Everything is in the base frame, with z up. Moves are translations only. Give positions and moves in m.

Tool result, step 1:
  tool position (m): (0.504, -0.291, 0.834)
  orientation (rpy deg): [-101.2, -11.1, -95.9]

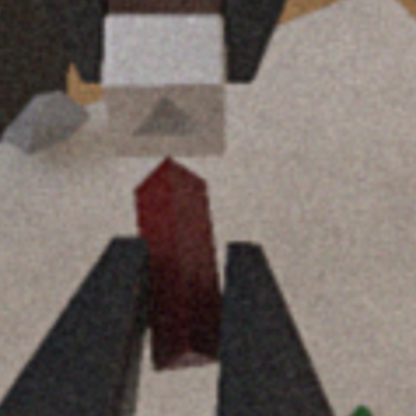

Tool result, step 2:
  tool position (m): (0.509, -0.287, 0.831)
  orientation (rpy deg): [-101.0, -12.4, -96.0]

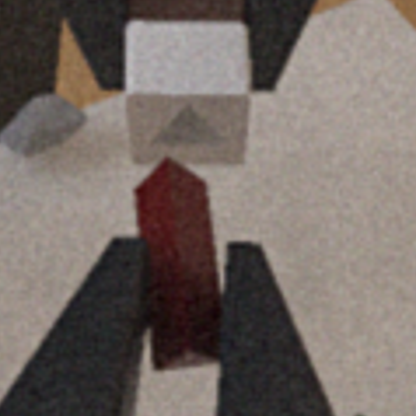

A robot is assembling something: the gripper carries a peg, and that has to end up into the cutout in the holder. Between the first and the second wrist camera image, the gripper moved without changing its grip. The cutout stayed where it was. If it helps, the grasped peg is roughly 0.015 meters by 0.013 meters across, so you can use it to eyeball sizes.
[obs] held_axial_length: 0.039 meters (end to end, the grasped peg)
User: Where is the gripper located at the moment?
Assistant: (0.509, -0.287, 0.831)
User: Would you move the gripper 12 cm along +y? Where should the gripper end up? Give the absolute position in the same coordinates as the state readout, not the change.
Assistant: (0.509, -0.167, 0.831)
